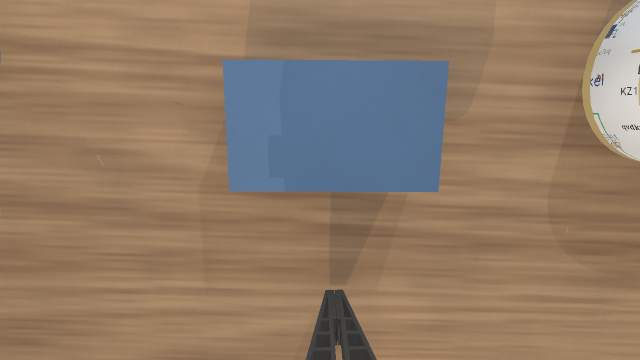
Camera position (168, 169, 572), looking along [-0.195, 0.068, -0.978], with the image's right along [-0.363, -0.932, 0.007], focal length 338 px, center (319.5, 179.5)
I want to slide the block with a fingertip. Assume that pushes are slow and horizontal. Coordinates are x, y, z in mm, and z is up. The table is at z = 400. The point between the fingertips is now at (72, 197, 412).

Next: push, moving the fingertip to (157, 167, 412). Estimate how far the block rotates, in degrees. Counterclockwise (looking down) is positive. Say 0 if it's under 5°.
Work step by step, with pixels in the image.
The push goes from (334, 302) to (331, 129).
In the image, it goes mostly up.
The center of mass is at (333, 126).
The push's line passes through the center of mass.
Pushing up, through the center of mass, slides it with almost no turn.
Answer: 0
